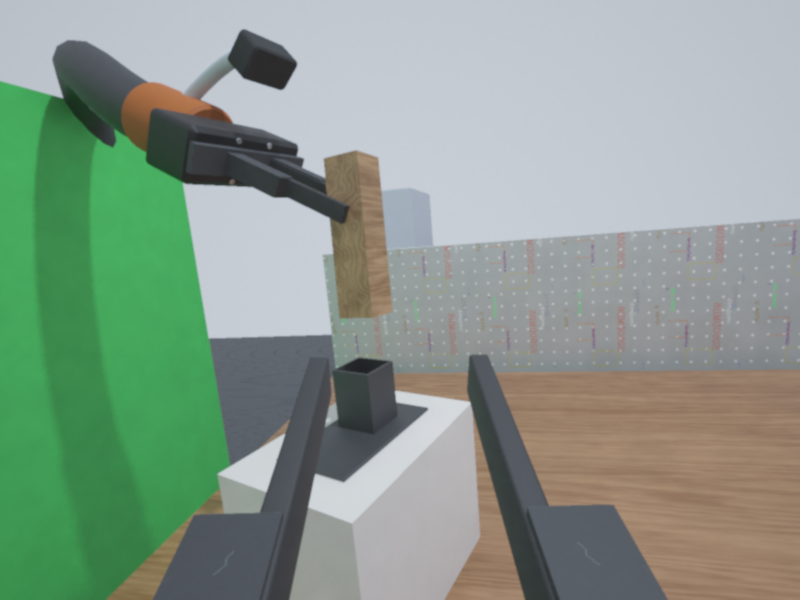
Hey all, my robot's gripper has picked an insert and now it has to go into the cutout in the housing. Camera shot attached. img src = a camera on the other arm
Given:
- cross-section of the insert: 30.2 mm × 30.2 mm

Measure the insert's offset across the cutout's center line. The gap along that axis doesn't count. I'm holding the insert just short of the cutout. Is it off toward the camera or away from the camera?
It's off away from the camera.
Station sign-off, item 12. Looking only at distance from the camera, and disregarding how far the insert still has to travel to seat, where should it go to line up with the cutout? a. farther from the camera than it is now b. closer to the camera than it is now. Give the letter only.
b
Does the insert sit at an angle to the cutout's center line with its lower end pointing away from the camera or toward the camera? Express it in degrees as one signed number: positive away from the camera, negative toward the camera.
-5
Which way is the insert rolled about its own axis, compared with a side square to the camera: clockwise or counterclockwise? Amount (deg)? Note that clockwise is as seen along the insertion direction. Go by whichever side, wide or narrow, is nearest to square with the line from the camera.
33° clockwise
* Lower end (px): [366, 315]
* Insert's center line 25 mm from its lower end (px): [363, 283]
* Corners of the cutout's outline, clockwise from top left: [334, 369], [358, 357], [390, 361], [367, 374]
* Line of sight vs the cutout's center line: 72°
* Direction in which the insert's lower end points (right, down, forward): [0.09, 0.99, 0.08]
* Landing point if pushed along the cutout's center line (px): [371, 361]
